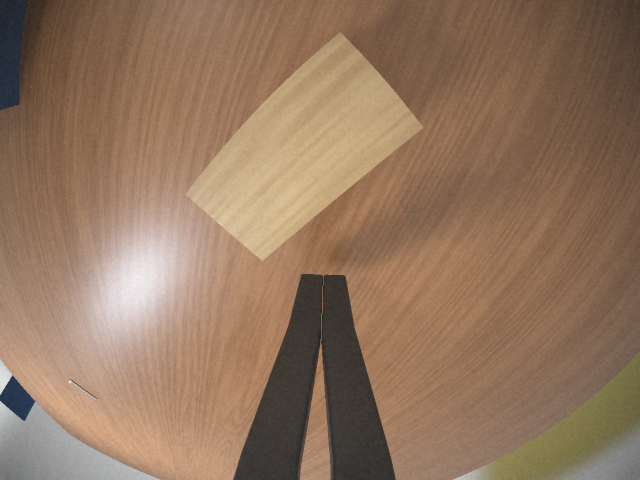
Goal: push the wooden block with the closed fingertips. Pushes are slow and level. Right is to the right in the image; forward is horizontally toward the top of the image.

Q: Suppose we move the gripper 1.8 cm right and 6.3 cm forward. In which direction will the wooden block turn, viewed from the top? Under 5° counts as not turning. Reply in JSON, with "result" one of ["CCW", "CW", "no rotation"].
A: {"result": "CCW"}

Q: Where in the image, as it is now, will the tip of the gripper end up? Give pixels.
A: (377, 134)

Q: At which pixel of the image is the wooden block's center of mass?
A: (298, 149)
